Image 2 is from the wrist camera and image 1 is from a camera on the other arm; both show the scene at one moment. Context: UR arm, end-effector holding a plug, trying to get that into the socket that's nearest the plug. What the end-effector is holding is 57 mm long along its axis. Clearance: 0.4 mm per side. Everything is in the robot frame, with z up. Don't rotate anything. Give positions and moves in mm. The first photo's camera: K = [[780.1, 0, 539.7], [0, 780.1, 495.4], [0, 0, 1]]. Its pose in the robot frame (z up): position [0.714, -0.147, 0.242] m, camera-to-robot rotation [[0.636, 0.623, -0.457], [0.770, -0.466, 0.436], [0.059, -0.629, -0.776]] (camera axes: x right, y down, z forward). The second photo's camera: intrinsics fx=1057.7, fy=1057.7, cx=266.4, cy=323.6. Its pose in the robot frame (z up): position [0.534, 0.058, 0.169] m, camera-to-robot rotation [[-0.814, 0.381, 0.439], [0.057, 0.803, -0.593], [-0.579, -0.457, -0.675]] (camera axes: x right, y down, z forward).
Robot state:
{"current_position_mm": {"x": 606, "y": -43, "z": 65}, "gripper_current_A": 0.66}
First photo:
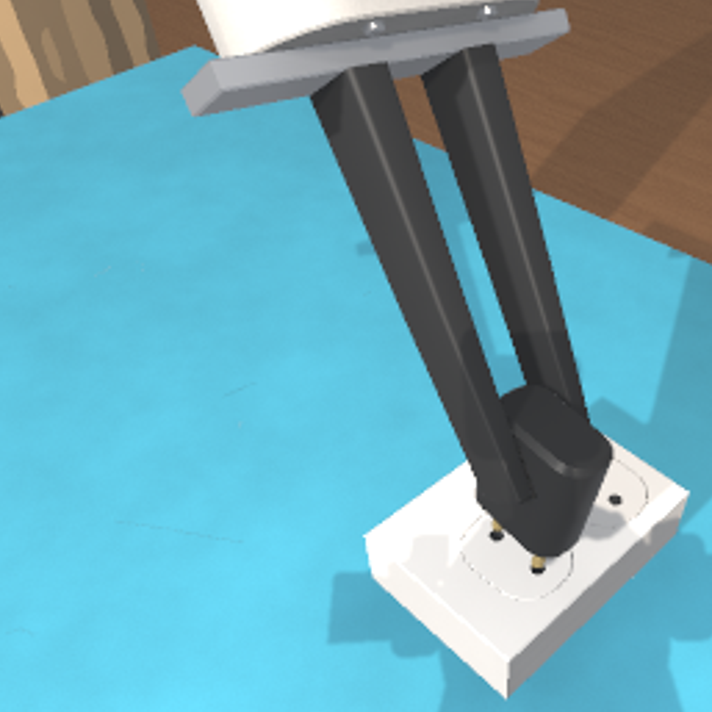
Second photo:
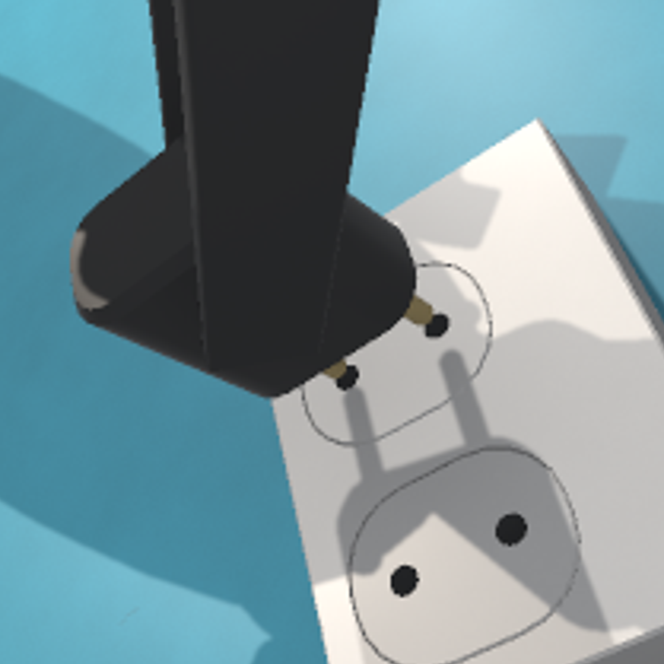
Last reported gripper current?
0.66 A
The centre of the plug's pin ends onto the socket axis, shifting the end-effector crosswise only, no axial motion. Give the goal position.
{"x": 606, "y": -43, "z": 65}
